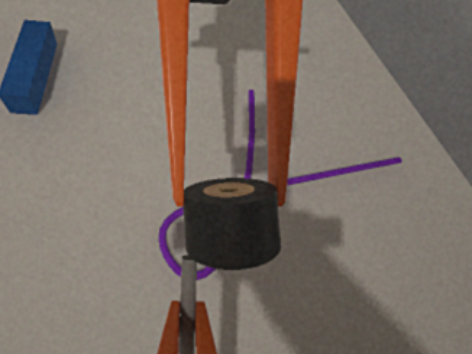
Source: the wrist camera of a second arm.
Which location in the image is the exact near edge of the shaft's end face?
[188, 260]
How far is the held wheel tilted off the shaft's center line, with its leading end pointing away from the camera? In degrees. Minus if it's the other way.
5
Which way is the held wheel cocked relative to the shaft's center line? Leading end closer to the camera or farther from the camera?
farther
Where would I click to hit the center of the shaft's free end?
[189, 257]
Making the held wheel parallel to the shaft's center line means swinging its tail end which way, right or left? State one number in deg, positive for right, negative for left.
5
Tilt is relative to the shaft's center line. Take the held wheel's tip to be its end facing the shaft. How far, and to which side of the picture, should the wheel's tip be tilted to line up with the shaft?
5° to the left
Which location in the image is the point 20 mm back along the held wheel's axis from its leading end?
[228, 191]
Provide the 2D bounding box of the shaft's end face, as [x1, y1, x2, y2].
[181, 254, 197, 260]
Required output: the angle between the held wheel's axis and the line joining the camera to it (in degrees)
67°
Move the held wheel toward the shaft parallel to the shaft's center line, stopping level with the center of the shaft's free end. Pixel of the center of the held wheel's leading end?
[232, 255]
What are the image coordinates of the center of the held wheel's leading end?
[232, 247]
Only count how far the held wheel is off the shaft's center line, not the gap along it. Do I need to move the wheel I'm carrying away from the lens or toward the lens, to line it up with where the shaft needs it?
I need to move it toward the lens.
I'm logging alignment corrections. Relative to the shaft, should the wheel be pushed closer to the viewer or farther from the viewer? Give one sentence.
It should be pushed closer to the viewer.
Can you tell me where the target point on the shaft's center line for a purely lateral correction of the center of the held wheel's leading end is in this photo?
[189, 249]
